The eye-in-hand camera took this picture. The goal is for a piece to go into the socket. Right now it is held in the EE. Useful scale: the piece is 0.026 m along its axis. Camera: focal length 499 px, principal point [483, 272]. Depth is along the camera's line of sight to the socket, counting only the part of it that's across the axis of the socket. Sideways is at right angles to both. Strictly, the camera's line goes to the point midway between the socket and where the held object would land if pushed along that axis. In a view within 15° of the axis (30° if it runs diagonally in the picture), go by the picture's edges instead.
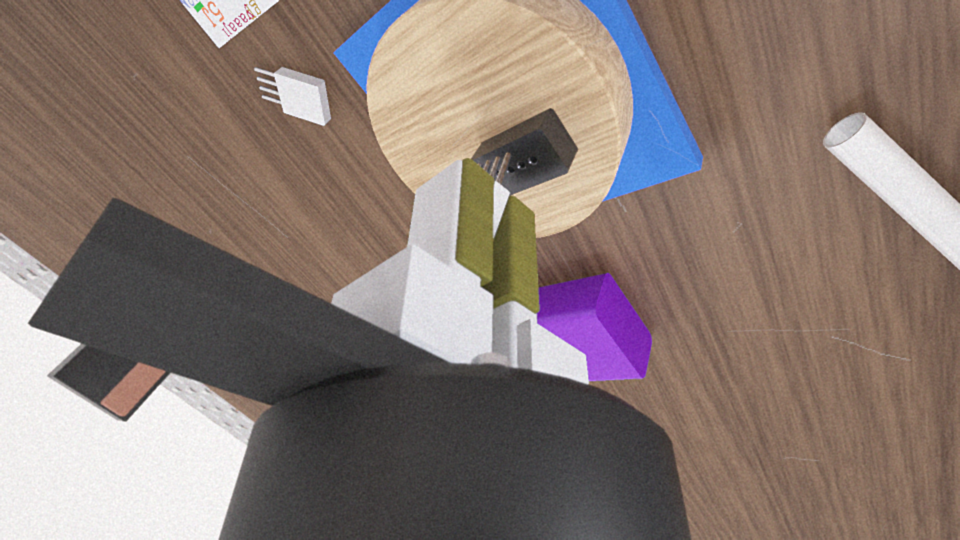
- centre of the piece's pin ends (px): [493, 160]
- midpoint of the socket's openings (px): [515, 167]
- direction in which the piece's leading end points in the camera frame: [0.31, -0.89, 0.34]
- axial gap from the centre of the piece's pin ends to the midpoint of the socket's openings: 3 mm
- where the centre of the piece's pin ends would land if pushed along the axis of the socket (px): [497, 153]
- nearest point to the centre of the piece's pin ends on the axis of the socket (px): [512, 174]
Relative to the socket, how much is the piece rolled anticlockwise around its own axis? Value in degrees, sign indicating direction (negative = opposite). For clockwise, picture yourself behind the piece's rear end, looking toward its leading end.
2.9
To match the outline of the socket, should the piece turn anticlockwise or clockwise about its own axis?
clockwise
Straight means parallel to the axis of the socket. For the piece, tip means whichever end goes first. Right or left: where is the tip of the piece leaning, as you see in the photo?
left
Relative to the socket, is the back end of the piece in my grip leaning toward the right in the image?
Yes
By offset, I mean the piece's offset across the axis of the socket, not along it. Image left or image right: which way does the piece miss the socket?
Image left
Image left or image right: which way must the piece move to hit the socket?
Image right
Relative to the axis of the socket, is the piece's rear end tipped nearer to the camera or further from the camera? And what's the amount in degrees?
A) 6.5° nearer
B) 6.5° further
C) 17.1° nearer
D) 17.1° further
D
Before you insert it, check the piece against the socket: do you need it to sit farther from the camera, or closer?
Farther
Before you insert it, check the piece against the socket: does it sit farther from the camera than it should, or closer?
Closer
